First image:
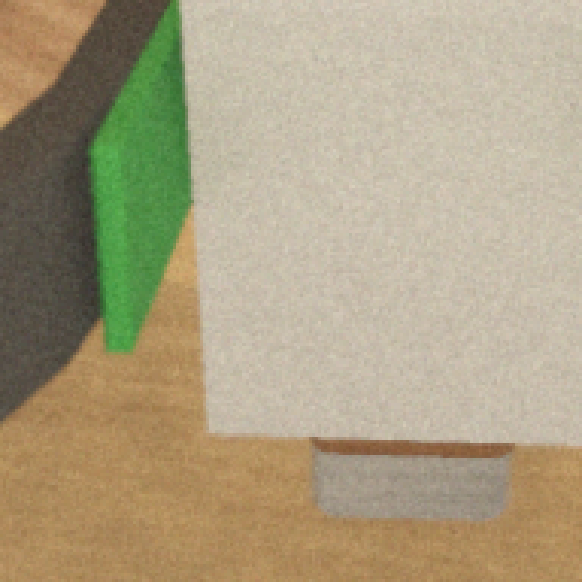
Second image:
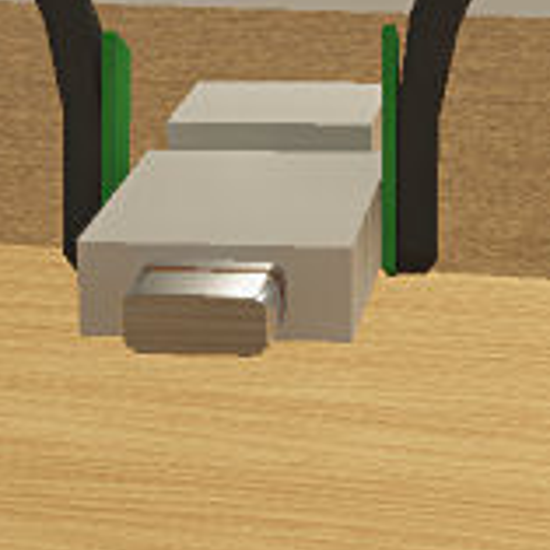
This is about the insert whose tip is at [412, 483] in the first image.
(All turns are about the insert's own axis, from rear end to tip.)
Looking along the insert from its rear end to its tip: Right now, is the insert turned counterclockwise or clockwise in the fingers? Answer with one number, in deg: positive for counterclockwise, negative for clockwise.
1
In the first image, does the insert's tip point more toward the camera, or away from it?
away
